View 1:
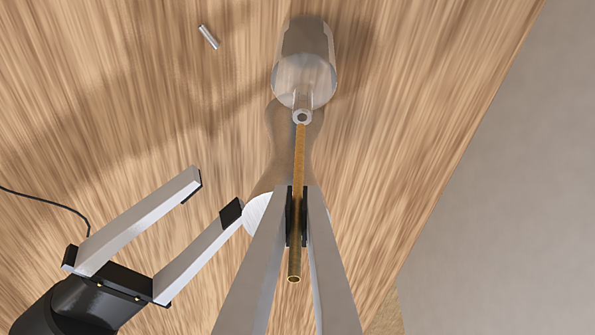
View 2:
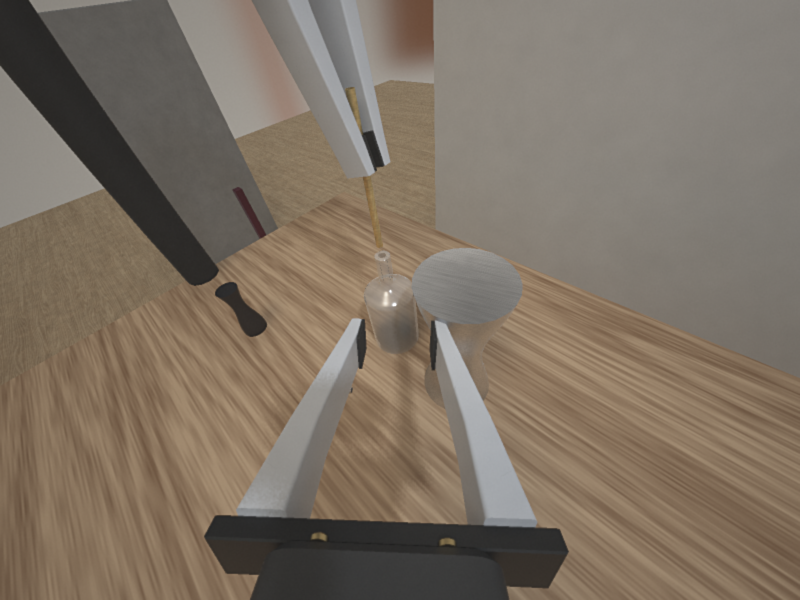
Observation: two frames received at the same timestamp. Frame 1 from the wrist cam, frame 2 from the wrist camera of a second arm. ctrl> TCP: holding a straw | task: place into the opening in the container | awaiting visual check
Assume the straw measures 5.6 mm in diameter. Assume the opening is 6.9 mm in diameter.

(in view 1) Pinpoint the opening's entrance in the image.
[302, 117]
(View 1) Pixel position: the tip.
[300, 126]
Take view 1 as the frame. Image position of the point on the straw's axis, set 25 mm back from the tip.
[299, 151]
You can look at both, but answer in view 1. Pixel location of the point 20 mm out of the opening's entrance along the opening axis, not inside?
[301, 135]
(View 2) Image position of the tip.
[379, 245]
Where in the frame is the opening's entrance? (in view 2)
[382, 255]
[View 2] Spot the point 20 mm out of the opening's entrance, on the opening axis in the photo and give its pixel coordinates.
[378, 236]
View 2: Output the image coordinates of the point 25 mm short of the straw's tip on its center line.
[374, 219]
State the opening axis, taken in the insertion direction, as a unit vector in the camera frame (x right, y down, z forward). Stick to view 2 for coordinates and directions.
[0.11, 0.66, 0.74]
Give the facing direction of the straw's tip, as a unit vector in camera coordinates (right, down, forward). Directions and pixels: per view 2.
[0.11, 0.66, 0.74]
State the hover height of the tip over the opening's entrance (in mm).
10.6
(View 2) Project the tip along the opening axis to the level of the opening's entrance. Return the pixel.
[381, 255]
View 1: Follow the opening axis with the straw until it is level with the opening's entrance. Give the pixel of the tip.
[301, 117]
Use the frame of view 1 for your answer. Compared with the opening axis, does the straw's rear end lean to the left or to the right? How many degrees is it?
0°
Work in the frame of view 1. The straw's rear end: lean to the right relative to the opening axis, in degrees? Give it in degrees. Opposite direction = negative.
0
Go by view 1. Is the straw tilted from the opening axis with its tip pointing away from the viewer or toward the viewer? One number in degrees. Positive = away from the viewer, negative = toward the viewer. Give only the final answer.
0
